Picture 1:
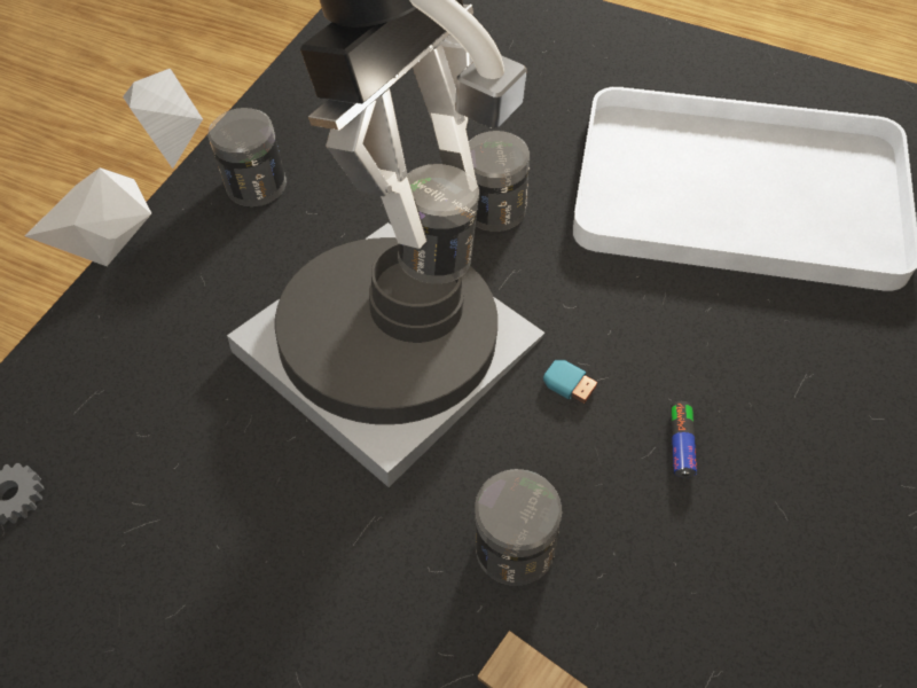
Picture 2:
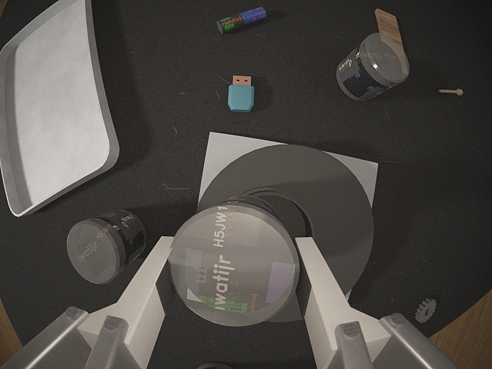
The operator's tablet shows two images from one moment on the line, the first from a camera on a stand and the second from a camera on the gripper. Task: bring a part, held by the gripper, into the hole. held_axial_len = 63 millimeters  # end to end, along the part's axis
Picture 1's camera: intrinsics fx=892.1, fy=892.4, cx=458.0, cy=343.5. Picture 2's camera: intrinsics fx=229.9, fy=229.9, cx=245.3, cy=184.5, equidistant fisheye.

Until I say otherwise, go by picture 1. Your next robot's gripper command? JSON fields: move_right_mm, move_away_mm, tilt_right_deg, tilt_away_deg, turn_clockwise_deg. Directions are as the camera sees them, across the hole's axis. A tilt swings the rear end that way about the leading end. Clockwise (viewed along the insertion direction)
{"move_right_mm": -11.5, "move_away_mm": -10.3, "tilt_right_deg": -2, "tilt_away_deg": -2, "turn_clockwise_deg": 0}
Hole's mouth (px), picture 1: [416, 271]
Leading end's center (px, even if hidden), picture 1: [434, 259]
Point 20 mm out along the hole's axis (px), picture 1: [417, 250]
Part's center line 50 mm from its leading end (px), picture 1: [438, 203]
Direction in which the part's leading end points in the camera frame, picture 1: [-0.08, 0.65, 0.76]
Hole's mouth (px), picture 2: [268, 240]
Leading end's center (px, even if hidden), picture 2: [244, 234]
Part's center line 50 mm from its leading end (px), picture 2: [235, 262]
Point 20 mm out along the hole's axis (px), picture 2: [270, 249]
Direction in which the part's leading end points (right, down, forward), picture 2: [0.07, -0.01, 1.00]
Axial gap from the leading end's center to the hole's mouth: 1.3 mm
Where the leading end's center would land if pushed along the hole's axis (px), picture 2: [244, 234]
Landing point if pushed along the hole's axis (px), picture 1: [434, 261]

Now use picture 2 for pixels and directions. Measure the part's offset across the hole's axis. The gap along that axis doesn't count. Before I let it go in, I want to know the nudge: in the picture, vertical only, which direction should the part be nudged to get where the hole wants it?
Down

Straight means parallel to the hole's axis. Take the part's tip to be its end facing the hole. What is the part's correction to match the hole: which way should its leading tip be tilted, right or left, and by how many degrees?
Left, 3 degrees

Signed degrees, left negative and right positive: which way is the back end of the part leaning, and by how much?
-3°
